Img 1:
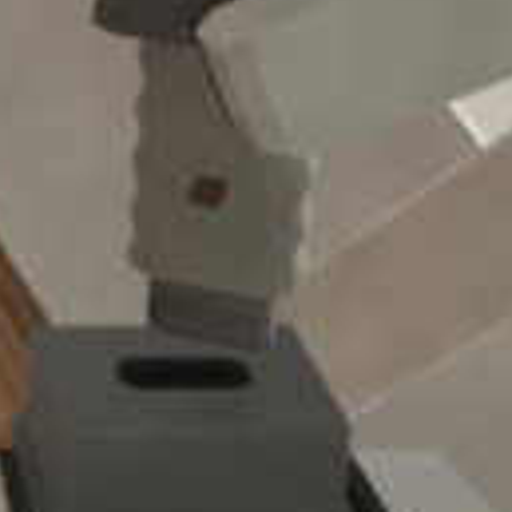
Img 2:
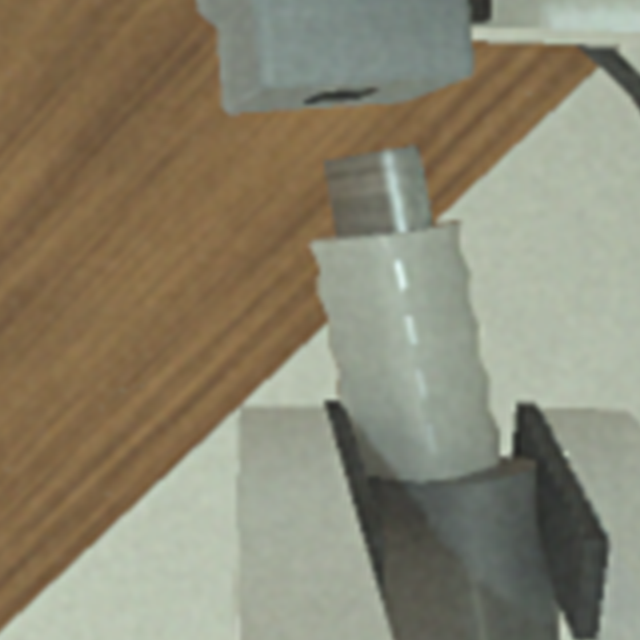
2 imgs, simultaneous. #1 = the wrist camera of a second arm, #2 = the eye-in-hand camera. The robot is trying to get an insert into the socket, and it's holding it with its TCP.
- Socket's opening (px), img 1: [183, 372]
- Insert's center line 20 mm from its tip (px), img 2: [416, 409]
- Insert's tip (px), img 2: [369, 153]
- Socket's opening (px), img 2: [340, 96]
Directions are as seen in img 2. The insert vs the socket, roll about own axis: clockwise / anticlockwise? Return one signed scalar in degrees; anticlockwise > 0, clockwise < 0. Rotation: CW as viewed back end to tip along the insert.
-25.1
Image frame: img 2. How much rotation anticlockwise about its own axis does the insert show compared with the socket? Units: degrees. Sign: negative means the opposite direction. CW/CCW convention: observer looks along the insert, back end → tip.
-25.1
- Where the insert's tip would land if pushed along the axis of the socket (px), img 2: [364, 93]
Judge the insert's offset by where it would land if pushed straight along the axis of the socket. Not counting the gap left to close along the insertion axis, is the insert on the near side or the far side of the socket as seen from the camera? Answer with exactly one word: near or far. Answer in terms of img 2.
near
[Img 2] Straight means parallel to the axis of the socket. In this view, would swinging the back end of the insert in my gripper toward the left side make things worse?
No
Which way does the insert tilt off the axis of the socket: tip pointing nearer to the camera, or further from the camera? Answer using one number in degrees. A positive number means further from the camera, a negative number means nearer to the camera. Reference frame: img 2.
-2.8
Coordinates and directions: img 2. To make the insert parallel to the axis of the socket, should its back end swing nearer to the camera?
Yes
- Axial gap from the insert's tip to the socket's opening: 4.7 mm
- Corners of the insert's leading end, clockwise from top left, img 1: [157, 304], [272, 328], [263, 354], [145, 329]
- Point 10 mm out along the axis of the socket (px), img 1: [193, 254]
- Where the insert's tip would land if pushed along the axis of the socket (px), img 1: [204, 384]
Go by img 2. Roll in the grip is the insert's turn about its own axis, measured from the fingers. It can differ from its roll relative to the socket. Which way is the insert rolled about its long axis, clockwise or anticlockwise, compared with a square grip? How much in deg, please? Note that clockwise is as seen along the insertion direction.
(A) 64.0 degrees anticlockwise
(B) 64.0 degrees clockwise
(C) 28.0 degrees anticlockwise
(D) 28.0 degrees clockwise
D
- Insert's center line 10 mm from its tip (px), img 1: [219, 211]
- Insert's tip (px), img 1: [209, 328]
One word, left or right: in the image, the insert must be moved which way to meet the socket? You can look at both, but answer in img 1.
left
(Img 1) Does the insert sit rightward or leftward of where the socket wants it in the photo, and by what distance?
Rightward, 1.6 mm
